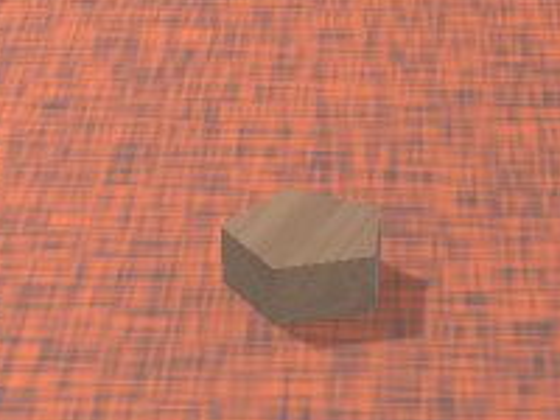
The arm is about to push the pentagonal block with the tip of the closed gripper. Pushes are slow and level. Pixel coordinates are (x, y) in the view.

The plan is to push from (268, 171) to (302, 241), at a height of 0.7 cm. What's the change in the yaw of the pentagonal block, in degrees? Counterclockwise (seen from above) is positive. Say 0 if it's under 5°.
0
